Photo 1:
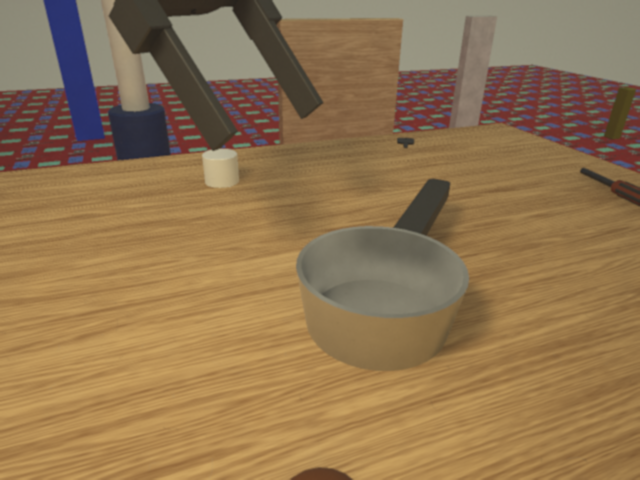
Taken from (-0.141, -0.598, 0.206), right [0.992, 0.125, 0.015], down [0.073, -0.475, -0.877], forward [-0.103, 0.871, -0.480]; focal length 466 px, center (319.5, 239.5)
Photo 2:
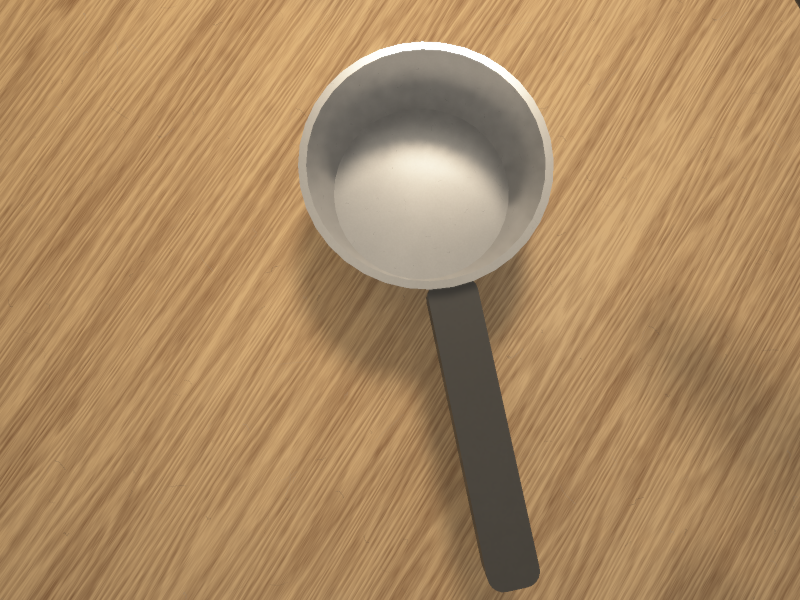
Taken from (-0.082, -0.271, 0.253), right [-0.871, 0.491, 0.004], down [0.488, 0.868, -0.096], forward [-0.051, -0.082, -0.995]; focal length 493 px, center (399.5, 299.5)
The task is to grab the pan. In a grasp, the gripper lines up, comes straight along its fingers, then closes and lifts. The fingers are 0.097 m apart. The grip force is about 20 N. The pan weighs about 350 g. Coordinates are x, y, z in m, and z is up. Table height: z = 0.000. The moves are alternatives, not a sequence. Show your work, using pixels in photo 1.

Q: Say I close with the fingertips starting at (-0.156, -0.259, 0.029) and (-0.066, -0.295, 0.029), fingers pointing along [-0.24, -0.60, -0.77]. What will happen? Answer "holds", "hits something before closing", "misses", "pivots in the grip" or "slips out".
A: Open fingertips: (350, 231) and (470, 262)
Their height above the table: 0.029 m
Way in: clear.
The fingers overlap it by 0.026 m from their tips.
Width at the pads: 0.022 m
Once gripped, the pads press on it head-on.
Weight: about 350 g
Center of mass: (383, 290)
The pads can hold that.
Answer: holds

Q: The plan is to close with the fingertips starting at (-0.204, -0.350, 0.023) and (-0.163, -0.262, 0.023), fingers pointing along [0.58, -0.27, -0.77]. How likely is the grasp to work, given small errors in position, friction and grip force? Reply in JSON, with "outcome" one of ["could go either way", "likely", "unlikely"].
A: Open fingertips: (268, 296) and (341, 238)
Their height above the table: 0.023 m
Way in: clear.
The fingers overlap it by 0.005 m from their tips.
They only catch its edge, so the first finger pushes it aside.
Answer: {"outcome": "unlikely"}

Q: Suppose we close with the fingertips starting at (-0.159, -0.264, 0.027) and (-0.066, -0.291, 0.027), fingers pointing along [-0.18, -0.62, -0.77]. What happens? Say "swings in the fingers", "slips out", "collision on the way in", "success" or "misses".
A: Open fingertips: (346, 235) and (468, 262)
Their height above the table: 0.027 m
Way in: clear.
The fingers overlap it by 0.029 m from their tips.
Width at the pads: 0.022 m
Once gripped, the pads press on it head-on.
Weight: about 350 g
Center of mass: (383, 290)
The pads can hold that.
Answer: success

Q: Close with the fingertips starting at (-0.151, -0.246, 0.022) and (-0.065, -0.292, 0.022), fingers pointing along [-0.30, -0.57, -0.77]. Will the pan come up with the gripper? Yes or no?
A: Open fingertips: (357, 232) and (468, 269)
Their height above the table: 0.022 m
Way in: clear.
The fingers overlap it by 0.036 m from their tips.
Width at the pads: 0.026 m
Once gripped, the pads press on it head-on.
Weight: about 350 g
Center of mass: (383, 290)
The pads can hold that.
Answer: Yes
